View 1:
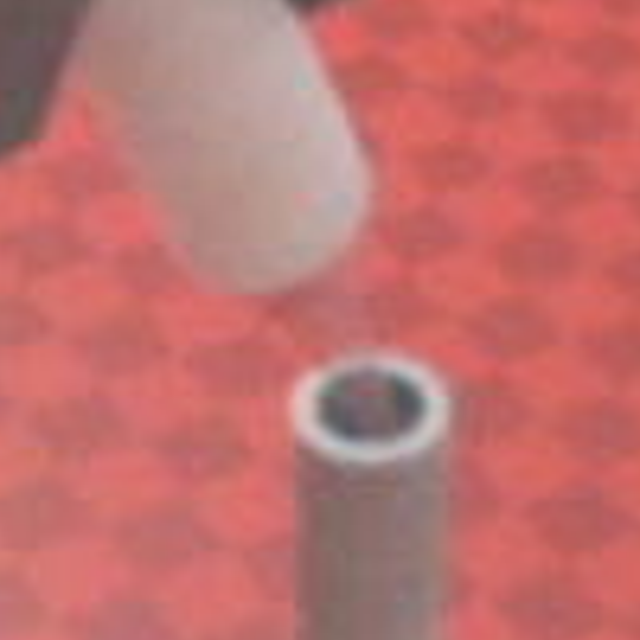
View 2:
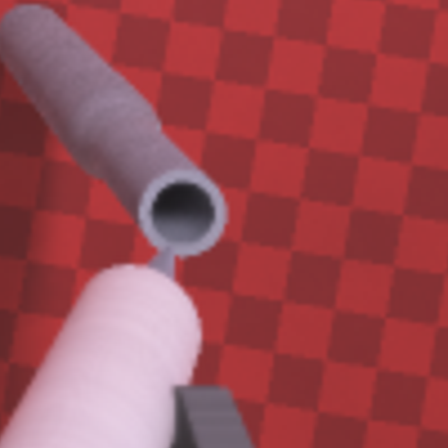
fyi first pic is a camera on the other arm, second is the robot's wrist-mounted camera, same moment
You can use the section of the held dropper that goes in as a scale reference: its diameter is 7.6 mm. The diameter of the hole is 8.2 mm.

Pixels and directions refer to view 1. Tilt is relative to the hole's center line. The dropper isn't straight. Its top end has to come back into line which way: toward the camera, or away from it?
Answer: away
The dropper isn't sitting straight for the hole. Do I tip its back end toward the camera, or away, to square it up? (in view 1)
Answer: Away
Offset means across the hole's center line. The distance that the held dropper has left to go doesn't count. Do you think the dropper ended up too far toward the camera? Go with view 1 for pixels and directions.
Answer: Yes
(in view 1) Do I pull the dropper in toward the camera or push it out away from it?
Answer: Push it out away from the camera, 4.7 mm.
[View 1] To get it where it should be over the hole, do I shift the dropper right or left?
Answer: left
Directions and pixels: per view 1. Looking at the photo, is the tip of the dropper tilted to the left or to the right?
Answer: To the right.
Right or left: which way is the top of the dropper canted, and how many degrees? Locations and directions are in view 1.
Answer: Left, 17 degrees
